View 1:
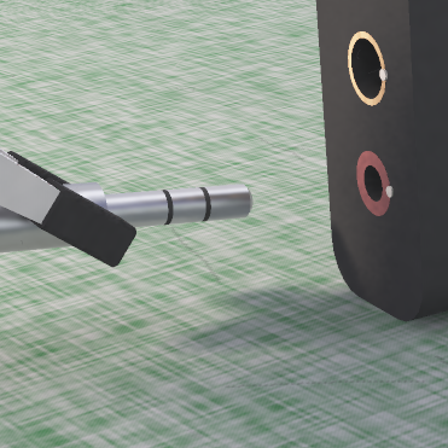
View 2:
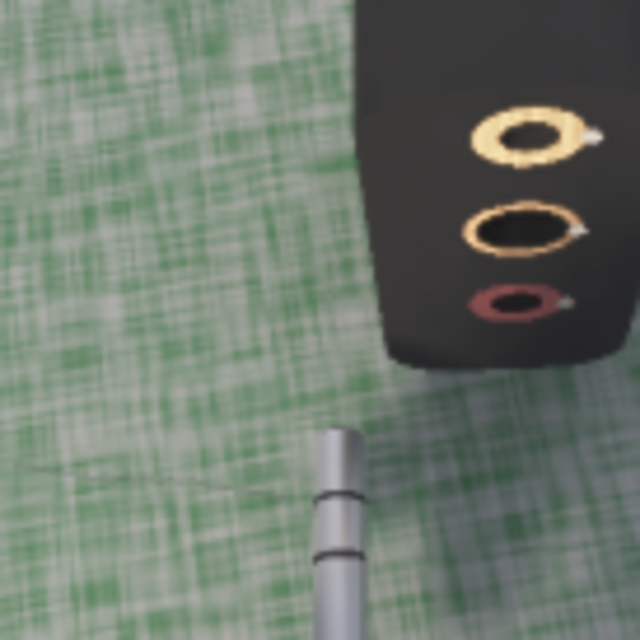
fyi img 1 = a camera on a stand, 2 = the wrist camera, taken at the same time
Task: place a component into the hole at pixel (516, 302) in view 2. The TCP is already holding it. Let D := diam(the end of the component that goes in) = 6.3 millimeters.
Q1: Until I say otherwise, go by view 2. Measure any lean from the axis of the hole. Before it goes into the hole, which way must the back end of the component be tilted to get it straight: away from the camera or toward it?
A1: The back end must be tilted 8° away from the camera.
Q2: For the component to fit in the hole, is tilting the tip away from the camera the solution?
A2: No
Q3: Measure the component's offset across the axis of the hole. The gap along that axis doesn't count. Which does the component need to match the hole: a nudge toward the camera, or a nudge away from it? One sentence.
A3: It needs a nudge toward the camera.
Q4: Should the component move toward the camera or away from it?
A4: toward
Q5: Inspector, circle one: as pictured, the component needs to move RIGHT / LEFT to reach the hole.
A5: Right
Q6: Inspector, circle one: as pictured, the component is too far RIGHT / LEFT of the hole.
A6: Left
